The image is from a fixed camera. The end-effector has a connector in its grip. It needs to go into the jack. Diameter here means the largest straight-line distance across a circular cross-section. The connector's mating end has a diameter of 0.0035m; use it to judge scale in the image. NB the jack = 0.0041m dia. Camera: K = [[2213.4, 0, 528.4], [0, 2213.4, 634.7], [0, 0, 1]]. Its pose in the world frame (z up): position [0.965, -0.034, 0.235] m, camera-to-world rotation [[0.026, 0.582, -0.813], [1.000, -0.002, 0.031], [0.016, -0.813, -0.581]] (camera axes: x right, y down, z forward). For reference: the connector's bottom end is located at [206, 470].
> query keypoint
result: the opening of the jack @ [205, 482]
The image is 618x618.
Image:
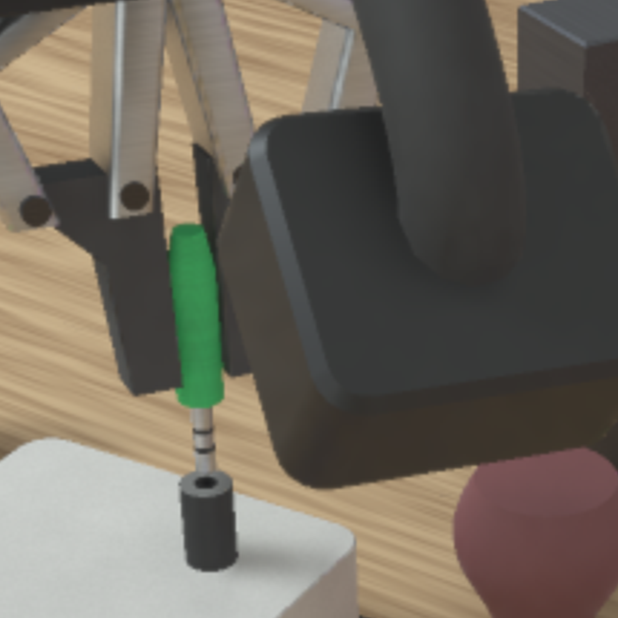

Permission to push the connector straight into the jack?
Yes. It's lined up and straight, so slide it straight in.

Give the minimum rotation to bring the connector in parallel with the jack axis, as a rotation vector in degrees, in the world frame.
[0, 0, 0]

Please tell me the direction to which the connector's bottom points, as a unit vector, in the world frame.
[0.00, 0.00, -1.00]

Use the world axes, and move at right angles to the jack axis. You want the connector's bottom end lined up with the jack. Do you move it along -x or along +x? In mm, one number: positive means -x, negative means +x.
0

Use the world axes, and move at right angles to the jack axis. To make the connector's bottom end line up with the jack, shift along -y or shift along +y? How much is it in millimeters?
0 mm
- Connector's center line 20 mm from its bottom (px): [197, 364]
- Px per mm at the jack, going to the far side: 3.1
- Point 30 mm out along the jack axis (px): [192, 322]
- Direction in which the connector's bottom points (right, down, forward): [-0.02, 0.81, 0.58]
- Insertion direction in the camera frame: [-0.02, 0.81, 0.58]
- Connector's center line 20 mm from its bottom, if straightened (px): [197, 364]
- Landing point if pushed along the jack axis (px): [207, 482]
